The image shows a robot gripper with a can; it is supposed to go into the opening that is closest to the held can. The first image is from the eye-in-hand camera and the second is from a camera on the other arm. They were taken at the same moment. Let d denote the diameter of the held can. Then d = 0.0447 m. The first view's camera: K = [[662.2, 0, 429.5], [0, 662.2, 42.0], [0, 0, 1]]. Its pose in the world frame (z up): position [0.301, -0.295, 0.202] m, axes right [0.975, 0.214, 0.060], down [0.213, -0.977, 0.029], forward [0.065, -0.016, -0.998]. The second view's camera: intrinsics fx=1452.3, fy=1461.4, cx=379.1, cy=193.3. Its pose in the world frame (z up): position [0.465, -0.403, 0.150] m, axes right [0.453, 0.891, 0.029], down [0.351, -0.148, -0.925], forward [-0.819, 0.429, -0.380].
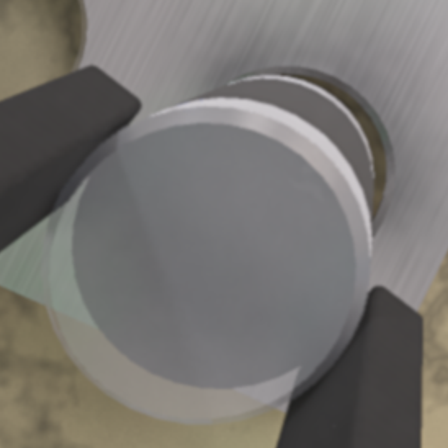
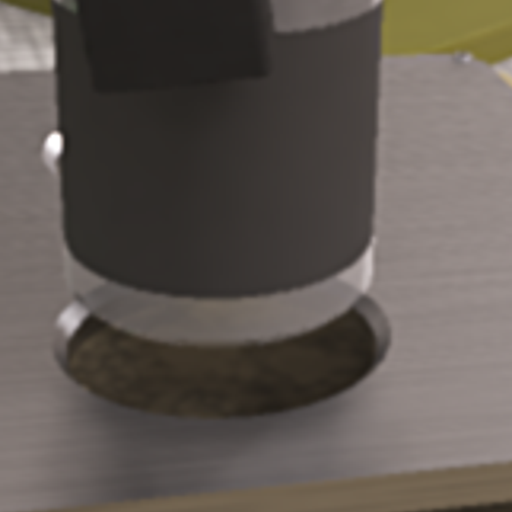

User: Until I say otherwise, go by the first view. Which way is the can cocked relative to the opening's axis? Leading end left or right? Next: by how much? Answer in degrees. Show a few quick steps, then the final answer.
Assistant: Leading end at (271, 176)
50 mm back along its center line: (214, 258)
If it were straight, that would be at (208, 257)
The difference has a component of 6.3 px right
At about 7.1 px/mm, that's 6.3 / 7.1 = 0.9 mm
Its tail end leans asin(0.9 / 50) = 1° that way, so its leading end points left
Answer: 1 deg left
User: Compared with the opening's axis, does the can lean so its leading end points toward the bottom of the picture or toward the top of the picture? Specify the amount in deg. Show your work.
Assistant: Leading end at (271, 176)
50 mm back along its center line: (214, 258)
If it were straight, that would be at (208, 257)
The difference has a component of 0.6 px toward the bottom of the picture
At about 6.9 px/mm, that's 0.6 / 6.9 = 0.1 mm
Its tail end leans asin(0.1 / 50) = 0° that way
Answer: 0 deg
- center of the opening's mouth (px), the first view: (286, 174)
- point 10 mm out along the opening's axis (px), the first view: (279, 184)
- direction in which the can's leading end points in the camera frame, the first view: [-0.08, -0.03, 1.00]
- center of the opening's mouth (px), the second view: (223, 330)
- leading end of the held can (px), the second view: (220, 279)
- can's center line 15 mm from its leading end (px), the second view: (219, 185)
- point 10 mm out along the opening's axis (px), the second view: (222, 268)
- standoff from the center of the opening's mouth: 7.1 mm
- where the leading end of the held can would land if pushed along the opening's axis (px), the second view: (220, 322)
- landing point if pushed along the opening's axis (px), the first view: (276, 169)
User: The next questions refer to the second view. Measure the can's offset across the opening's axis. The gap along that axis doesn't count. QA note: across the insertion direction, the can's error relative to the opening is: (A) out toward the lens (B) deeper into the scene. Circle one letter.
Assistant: B
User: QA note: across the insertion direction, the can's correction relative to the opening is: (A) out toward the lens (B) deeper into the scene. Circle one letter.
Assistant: A
